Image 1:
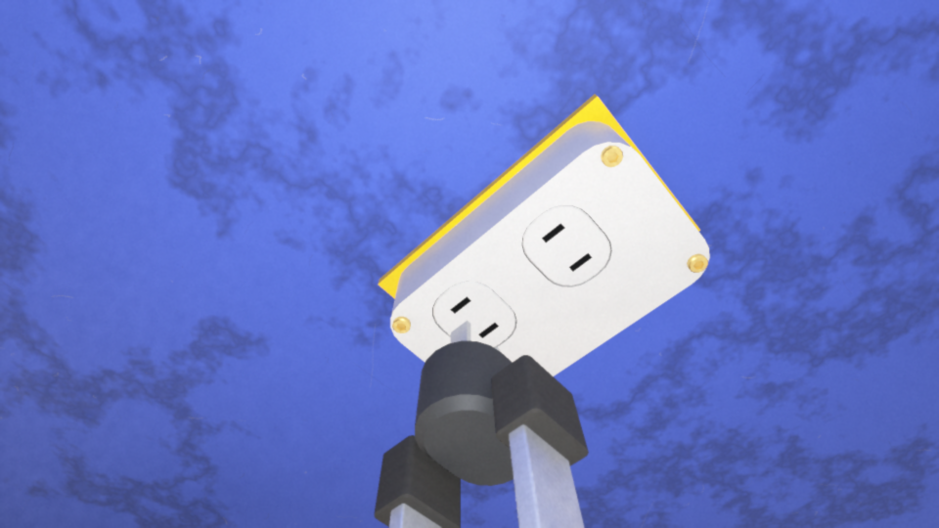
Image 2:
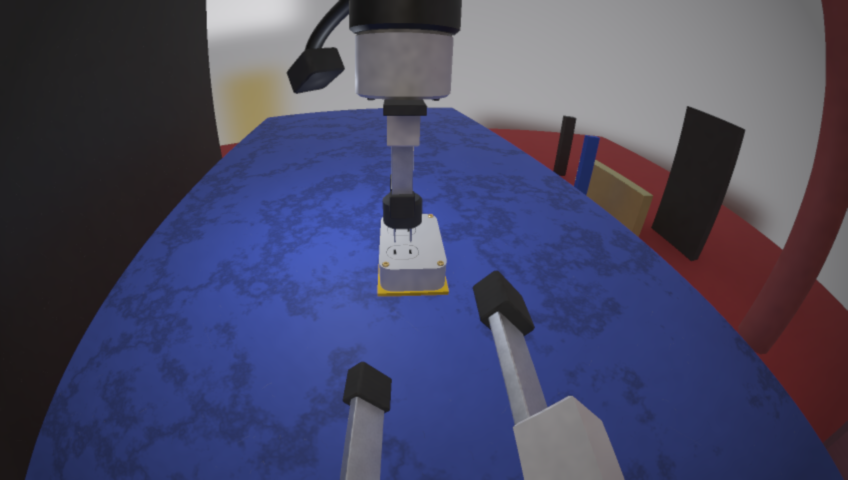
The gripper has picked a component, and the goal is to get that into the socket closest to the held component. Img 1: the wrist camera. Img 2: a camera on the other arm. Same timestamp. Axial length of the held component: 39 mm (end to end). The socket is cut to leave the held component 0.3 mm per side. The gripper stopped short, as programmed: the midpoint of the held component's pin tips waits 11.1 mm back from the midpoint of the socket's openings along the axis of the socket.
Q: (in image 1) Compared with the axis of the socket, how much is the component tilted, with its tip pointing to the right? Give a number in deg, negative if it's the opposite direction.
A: 1
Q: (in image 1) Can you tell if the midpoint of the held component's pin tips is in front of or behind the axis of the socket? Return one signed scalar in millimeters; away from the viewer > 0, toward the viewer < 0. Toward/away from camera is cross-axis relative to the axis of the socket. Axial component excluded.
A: 0.0
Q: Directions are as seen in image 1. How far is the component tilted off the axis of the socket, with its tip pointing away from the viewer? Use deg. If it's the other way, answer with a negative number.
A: 0
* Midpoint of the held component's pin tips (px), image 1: [475, 340]
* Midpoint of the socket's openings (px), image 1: [474, 318]
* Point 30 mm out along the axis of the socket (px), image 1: [477, 385]
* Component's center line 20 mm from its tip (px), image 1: [476, 389]
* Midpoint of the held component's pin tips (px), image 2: [402, 240]
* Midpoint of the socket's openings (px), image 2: [402, 251]
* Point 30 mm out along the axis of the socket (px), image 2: [402, 219]
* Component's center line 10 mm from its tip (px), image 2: [402, 229]
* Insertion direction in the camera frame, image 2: [-0.03, 0.84, 0.54]
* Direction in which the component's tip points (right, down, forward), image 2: [-0.03, 0.83, 0.55]
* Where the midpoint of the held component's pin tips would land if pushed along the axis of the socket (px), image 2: [402, 251]
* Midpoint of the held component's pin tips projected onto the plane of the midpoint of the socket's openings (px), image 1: [474, 318]
